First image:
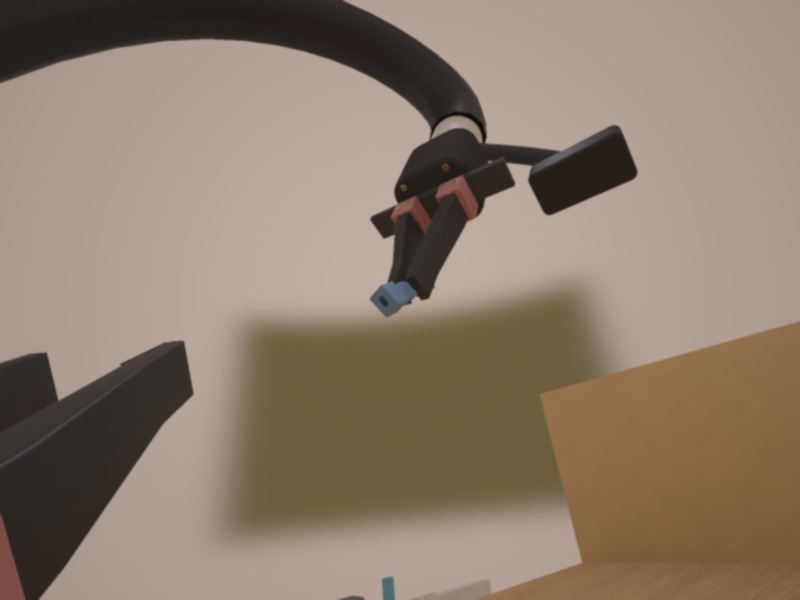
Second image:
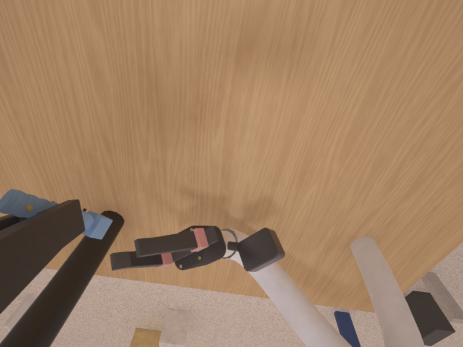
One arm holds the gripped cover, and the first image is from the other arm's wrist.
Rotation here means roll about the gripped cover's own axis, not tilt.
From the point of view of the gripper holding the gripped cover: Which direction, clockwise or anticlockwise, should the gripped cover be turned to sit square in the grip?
anticlockwise
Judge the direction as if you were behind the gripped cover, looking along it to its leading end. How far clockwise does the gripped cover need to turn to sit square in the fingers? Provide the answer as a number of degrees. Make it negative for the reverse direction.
-27
